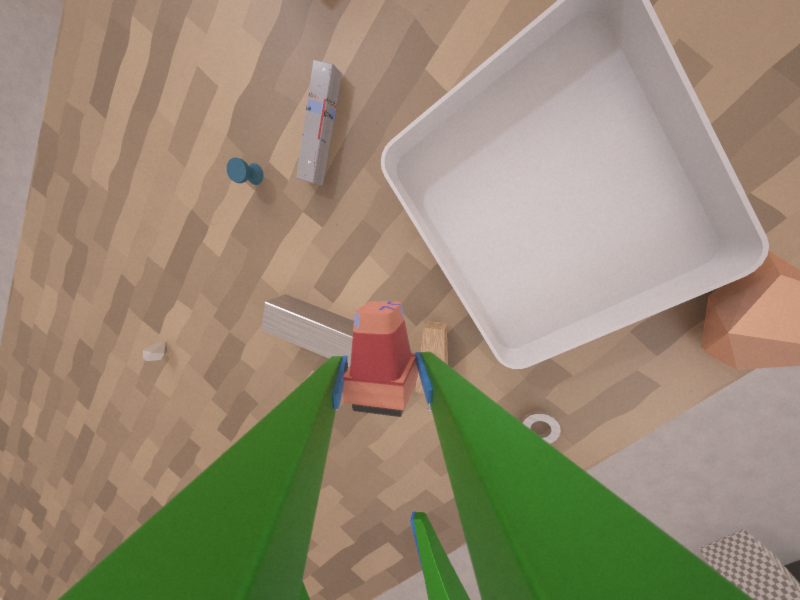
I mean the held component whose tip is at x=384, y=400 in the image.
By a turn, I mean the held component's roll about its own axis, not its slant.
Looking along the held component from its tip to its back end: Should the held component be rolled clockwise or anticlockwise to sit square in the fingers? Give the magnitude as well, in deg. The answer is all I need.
19° clockwise
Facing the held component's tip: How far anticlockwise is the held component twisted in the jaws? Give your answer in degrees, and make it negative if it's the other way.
19
